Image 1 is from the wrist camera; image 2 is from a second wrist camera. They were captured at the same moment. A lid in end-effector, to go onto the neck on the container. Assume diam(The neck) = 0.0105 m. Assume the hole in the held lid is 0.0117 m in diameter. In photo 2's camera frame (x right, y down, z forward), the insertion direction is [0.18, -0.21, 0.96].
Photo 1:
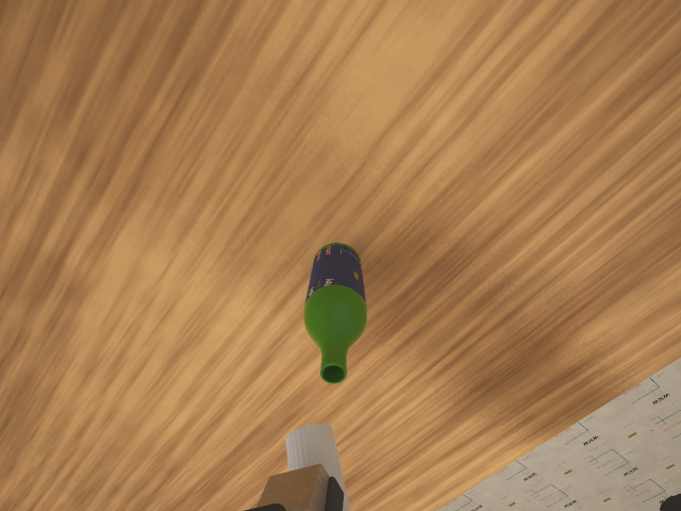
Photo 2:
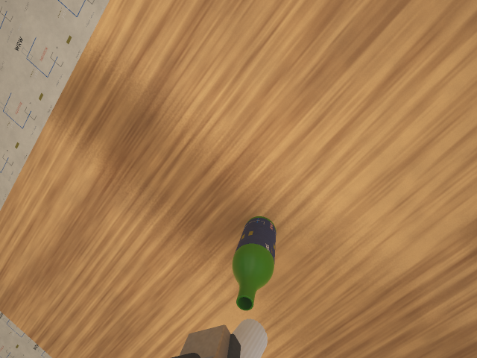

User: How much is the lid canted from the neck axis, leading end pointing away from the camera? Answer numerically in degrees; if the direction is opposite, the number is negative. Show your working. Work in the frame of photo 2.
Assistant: Leading end at (252, 335)
10 mm back along its center line: (244, 348)
If it were straight, that would be at (249, 355)
The difference has a component of 4.3 px toward the camera
At about 1.8 px/mm, that's 4.3 / 1.8 = 2.4 mm
Its rear end leans asin(2.4 / 10) = 14° that way, so its leading end points away from the camera
Answer: +14
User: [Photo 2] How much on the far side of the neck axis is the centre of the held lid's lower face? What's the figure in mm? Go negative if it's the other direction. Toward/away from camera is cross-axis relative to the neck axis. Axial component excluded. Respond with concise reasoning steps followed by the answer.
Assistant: Photo 2: leading end at (252, 335), neck at (244, 303)
Photo 1: leading end at (309, 435), neck at (333, 374)
Let g be the gap along the axis, d the offset away from photo 2's camera, and s the offset to the right in photo 2
s ≈ 6.9 mm
In photo 2 it looks 12.5 mm out along the axis: 0.67 g + 0.75 d - 0.03 s = 12.5
In photo 1 it looks 19.1 mm out along the axis: 0.69 g - 0.72 d - 0.06 s = 19.1
Solving: g = 23.8 mm, d = -4.3 mm
Answer: -4.3
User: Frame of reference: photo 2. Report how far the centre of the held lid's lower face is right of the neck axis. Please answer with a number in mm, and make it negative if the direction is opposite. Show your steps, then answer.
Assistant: Leading end at (252, 335), neck at (244, 303)
Gap along the axis ≈ 23.8 mm
Pushed straight on, it lands at (257, 300)
Its miss has a component of 11.7 px right
Scale that way ≈ 1.71 px/mm
Offset = 11.7 / 1.71 = 6.8 mm
Answer: +6.8
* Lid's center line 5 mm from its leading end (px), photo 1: (312, 451)
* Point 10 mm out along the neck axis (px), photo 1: (332, 394)
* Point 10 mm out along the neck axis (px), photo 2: (241, 316)
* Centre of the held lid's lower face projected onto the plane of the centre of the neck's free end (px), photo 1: (315, 380)
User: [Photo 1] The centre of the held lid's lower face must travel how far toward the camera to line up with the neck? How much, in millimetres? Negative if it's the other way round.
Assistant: +3.9
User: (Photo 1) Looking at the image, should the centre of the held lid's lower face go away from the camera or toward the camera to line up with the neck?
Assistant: Toward
